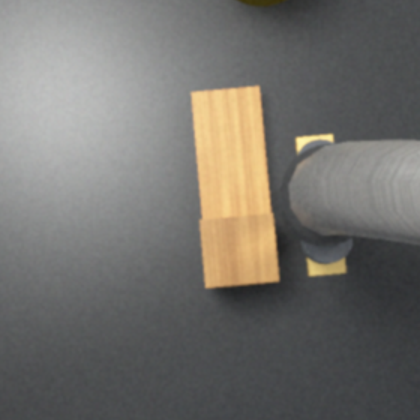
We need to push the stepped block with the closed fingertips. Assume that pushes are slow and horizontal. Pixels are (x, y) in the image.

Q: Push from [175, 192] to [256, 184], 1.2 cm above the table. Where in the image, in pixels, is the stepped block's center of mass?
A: [236, 219]

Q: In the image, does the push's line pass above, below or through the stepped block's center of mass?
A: Above it

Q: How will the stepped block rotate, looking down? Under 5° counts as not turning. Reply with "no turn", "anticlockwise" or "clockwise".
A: clockwise
